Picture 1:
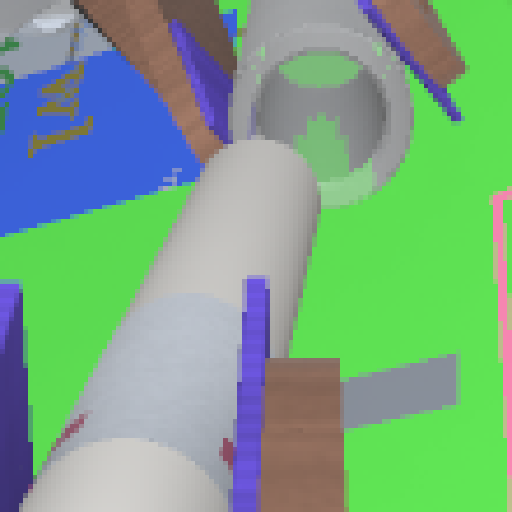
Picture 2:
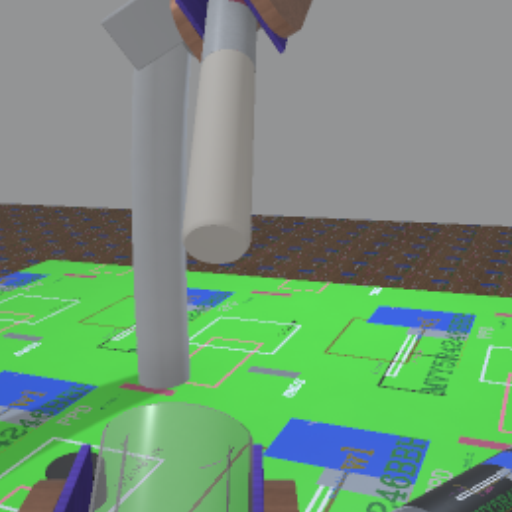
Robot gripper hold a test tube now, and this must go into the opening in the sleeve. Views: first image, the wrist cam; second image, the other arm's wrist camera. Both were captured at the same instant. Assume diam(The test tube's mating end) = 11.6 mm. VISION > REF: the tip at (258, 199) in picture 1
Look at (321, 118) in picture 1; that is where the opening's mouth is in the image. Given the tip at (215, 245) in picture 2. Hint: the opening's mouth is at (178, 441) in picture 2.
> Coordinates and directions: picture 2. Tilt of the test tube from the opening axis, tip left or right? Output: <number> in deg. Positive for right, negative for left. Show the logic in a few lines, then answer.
Tip at (215, 245)
50 mm back along its center line: (228, 62)
If it were straight, that would be at (224, 77)
The difference has a component of 2.5 px right
At about 4.62 px/mm, that's 2.5 / 4.62 = 0.5 mm
Its rear end leans asin(0.5 / 50) = 1° that way, so its tip points left
So: -1
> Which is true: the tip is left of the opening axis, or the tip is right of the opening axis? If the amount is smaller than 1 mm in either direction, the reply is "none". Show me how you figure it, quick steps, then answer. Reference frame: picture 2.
Tip at (215, 245), opening at (178, 441)
Gap along the axis ≈ 32.7 mm
Pushed straight in, it lands at (206, 425)
Its miss has a component of 27.0 px right
Scale that way ≈ 7.42 px/mm
Offset = 27.0 / 7.42 = 3.6 mm
So: right
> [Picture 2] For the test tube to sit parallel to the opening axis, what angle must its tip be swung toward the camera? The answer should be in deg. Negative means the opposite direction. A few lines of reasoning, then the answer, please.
Tip at (215, 245)
50 mm back along its center line: (228, 62)
If it were straight, that would be at (224, 77)
The difference has a component of 15.6 px toward the camera
At about 3.92 px/mm, that's 15.6 / 3.92 = 4.0 mm
Its rear end leans asin(4.0 / 50) = 5° that way, so its tip points away from the camera
So: +5
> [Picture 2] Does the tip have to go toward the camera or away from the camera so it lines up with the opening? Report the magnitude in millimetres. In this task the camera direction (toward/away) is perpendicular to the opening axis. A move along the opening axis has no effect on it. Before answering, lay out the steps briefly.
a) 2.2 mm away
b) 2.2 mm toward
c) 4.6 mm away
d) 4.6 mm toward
Picture 2: tip at (215, 245), opening at (178, 441)
Picture 1: tip at (258, 199), opening at (321, 118)
Let g be the gap along the axis, d the offset away from picture 2's camera, and s the offset to the right in picture 2
s ≈ 3.6 mm
In picture 2 it looks 31.1 mm out along the axis: 0.88 g - 0.47 d + 0.01 s = 31.1
In picture 1 it looks 7.1 mm out along the axis: 0.25 g + 0.73 d + 0.63 s = 7.1
Solving: g = 32.8 mm, d = -4.6 mm
So: c
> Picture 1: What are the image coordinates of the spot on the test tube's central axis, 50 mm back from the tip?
(182, 404)
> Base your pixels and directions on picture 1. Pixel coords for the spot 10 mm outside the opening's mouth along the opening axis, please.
(321, 143)
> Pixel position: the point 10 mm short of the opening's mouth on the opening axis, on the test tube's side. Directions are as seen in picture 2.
(183, 377)
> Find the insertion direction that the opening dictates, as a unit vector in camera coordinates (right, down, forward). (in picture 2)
[0.00, 0.67, -0.74]
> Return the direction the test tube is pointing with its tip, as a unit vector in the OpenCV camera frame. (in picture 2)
[-0.02, 0.73, -0.68]
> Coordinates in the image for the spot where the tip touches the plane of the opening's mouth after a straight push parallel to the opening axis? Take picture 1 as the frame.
(268, 108)
